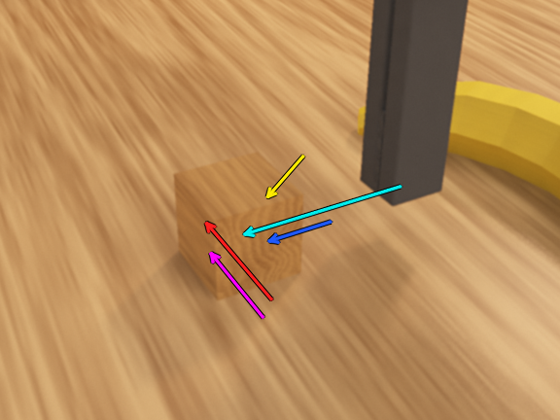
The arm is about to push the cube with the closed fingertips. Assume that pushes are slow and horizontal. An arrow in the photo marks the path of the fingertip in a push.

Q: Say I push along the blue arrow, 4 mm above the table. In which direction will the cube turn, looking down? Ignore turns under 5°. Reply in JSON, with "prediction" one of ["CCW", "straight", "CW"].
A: {"prediction": "straight"}
